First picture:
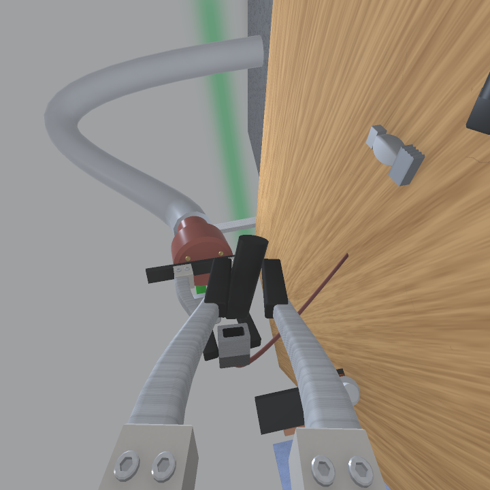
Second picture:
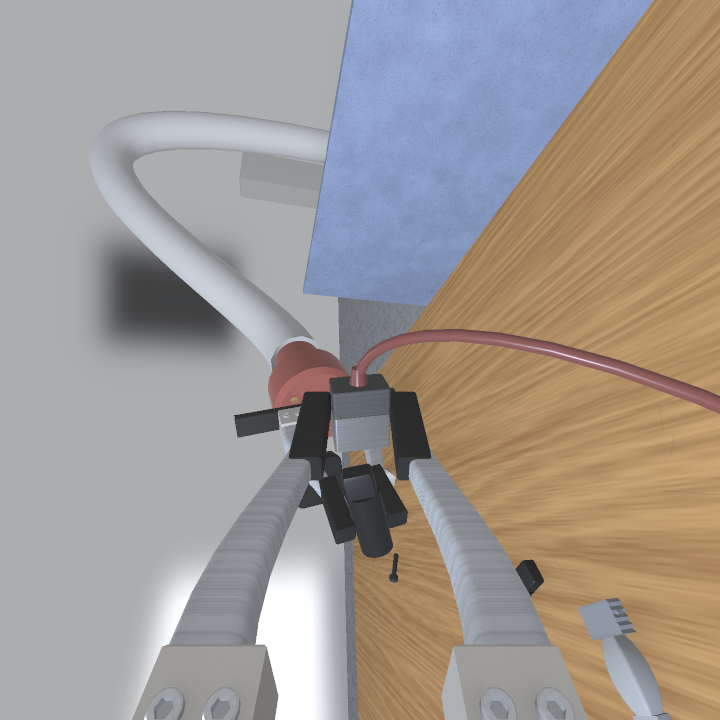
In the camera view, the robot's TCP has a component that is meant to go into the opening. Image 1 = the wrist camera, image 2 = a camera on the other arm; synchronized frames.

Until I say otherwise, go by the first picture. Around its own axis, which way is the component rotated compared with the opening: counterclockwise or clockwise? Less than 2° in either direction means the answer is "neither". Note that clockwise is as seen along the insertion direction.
counterclockwise

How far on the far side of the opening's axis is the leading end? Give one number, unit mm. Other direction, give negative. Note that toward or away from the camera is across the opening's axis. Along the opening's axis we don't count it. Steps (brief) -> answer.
Leading end at [235, 314], opening at [233, 331]
Gap along the axis ≈ 23.9 mm
Pushed straight in, it lands at [235, 345]
Its miss has a component of 13.2 px to the near side
Scale that way ≈ 1.14 px/mm
Offset = 13.2 / 1.14 = 11.6 mm
Answer: -11.6

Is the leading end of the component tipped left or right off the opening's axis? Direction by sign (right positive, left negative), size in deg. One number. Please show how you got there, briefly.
Leading end at [235, 314]
30 mm back along its center line: [245, 271]
If it were straight, that would be at [234, 270]
The difference has a component of 10.9 px right
At about 1.83 px/mm, that's 10.9 / 1.83 = 6.0 mm
Its rear end leans asin(6.0 / 30) = 12° that way, so its leading end points left
Answer: -12

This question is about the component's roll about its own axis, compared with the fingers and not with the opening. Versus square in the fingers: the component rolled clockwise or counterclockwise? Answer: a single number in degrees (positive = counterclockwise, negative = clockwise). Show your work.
Across its leading end, its midline runs from [224, 315] to [244, 314]
Square in the fingers, that would run from [224, 312] to [245, 316]
So it's rolled about 18° counterclockwise
Answer: 18
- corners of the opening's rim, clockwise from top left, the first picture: [222, 328], [243, 326], [245, 335], [223, 337]
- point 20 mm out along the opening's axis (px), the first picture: [233, 307]
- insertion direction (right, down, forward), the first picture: [-0.01, 0.92, 0.40]
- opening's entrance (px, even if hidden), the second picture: [360, 438]
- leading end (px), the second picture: [356, 471]
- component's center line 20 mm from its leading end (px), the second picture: [365, 504]
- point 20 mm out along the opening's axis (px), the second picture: [361, 480]
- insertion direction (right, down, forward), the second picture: [-0.02, -0.94, -0.34]
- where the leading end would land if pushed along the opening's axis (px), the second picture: [354, 424]
